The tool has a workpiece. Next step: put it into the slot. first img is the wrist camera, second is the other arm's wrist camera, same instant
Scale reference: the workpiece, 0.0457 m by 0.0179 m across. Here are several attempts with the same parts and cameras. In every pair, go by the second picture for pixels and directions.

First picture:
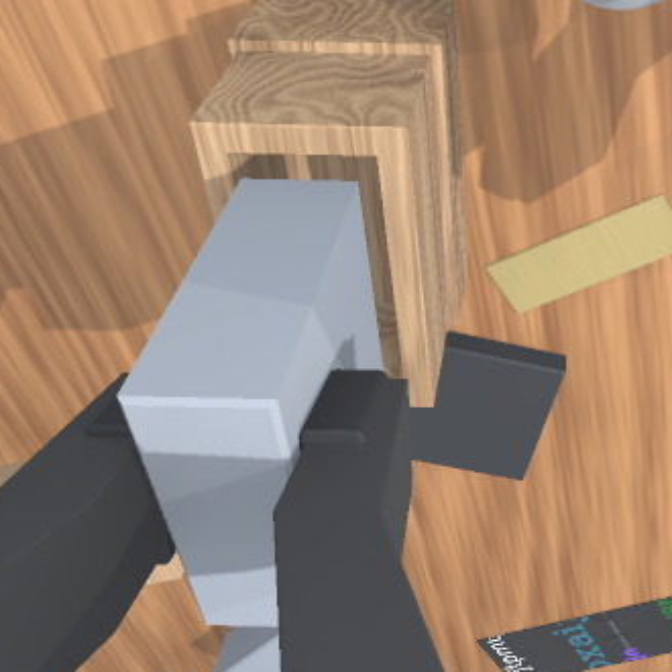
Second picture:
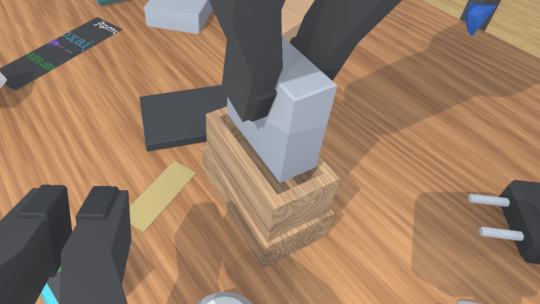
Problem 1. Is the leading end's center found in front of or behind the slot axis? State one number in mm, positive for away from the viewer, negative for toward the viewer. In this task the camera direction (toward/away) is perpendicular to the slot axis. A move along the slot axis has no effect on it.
0.0

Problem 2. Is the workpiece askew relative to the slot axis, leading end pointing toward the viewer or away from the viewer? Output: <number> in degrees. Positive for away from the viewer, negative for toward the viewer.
0.0

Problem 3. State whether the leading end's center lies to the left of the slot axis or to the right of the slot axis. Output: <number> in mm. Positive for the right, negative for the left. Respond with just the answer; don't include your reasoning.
0.0

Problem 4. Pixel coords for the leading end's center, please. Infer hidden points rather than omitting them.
(268, 139)

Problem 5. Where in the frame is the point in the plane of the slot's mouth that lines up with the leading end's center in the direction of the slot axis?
(267, 143)

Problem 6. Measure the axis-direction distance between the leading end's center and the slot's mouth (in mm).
2.4

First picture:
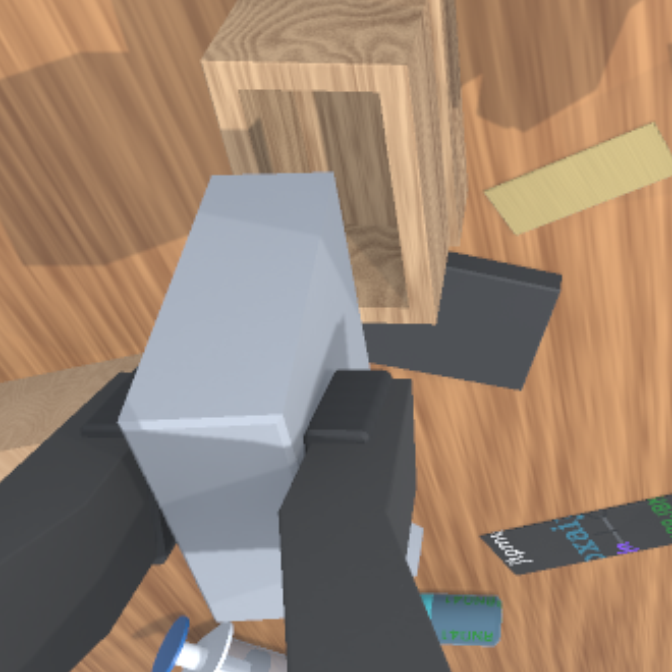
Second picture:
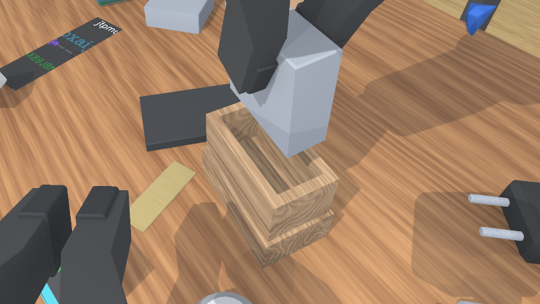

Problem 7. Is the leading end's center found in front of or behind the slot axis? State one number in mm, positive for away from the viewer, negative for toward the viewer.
1.2

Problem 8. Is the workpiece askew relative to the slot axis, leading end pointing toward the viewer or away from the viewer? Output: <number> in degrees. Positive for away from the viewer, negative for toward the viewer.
3.7

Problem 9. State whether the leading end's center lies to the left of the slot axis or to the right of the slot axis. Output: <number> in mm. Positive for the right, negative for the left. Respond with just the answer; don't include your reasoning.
1.1

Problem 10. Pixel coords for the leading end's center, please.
(274, 113)

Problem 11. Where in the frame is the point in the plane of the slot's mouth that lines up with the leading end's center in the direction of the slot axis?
(270, 141)

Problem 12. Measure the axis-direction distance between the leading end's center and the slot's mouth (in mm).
18.0

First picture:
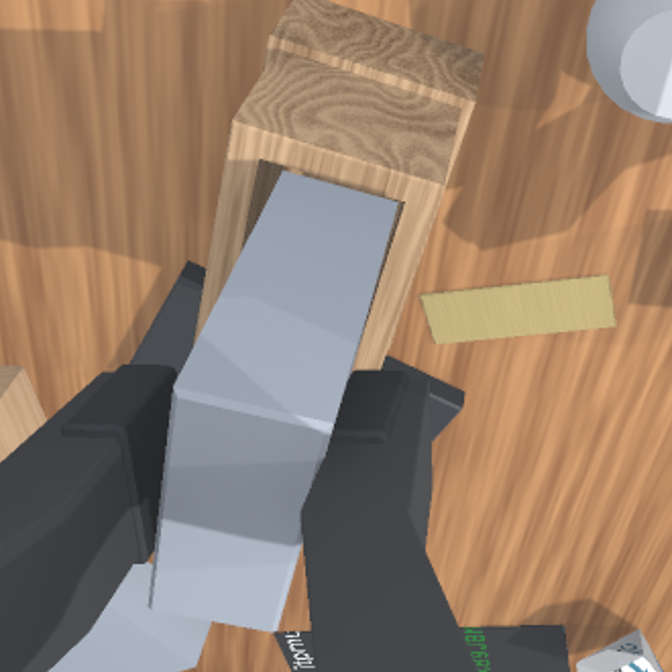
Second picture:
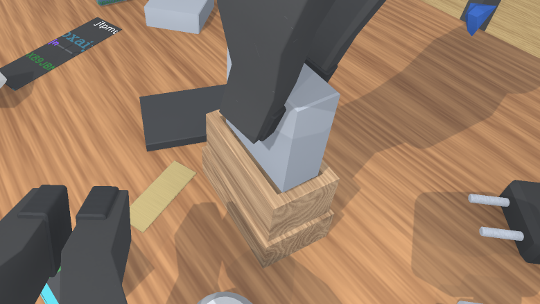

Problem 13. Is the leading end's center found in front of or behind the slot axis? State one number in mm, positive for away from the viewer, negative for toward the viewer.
-4.5

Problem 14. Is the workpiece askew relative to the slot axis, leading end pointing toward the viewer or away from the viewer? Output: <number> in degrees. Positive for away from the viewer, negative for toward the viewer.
0.0

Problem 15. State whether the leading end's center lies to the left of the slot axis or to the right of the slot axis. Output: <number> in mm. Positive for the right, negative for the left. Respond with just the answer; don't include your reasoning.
0.7

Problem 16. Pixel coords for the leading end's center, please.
(268, 147)

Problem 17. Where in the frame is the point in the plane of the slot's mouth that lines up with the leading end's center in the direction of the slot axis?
(268, 150)

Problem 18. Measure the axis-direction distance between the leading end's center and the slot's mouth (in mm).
2.0
